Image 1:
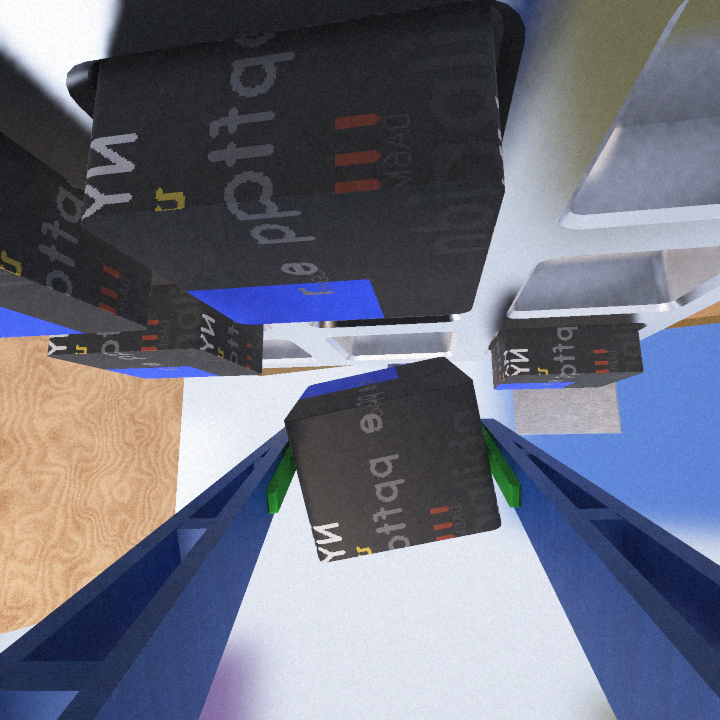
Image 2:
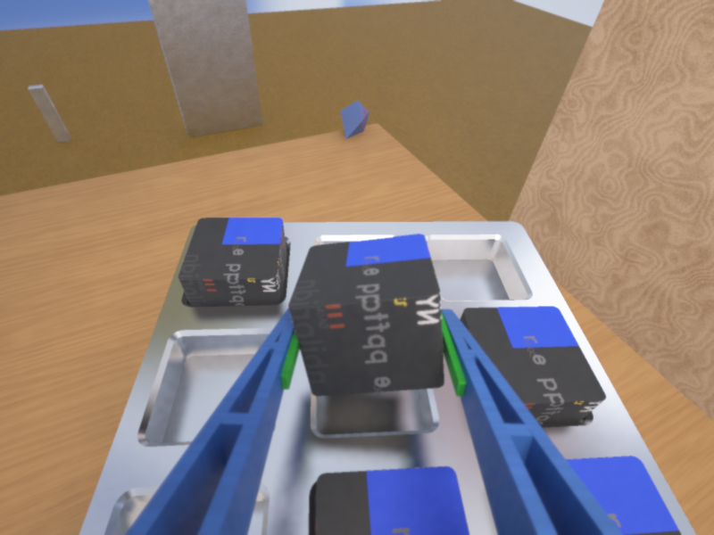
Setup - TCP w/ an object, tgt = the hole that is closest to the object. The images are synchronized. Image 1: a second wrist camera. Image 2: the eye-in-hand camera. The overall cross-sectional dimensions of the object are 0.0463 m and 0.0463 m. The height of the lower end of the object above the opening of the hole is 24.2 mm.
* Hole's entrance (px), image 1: (376, 303)
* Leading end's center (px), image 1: (376, 383)
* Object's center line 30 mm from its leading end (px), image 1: (398, 482)
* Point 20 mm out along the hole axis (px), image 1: (377, 369)
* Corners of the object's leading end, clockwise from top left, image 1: (308, 385), (443, 355), (475, 381), (281, 422)
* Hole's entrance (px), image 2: (371, 374)
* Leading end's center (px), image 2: (376, 347)
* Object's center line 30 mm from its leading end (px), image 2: (367, 282)
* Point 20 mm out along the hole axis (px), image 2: (374, 350)
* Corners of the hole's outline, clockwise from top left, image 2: (316, 330), (415, 327), (436, 427), (315, 433)
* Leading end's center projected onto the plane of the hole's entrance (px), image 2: (372, 377)
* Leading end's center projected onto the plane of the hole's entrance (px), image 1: (374, 301)

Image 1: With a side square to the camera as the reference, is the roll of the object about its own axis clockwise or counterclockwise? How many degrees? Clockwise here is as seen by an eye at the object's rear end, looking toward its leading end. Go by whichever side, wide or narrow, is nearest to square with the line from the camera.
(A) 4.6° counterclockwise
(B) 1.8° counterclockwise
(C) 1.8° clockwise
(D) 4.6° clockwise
B

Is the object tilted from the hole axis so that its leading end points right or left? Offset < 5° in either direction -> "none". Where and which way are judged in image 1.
Left

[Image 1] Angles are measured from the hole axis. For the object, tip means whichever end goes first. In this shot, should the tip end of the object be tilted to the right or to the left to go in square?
It should be tilted to the right.

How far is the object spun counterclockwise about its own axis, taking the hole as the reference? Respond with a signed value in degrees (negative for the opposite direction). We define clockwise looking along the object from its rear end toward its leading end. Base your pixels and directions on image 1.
-5.5

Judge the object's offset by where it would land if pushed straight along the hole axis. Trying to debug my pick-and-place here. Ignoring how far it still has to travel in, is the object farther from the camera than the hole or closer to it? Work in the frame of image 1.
Closer

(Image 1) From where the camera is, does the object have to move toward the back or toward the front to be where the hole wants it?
back

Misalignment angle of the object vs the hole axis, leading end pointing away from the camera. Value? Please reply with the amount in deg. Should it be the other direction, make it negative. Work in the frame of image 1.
-18.3
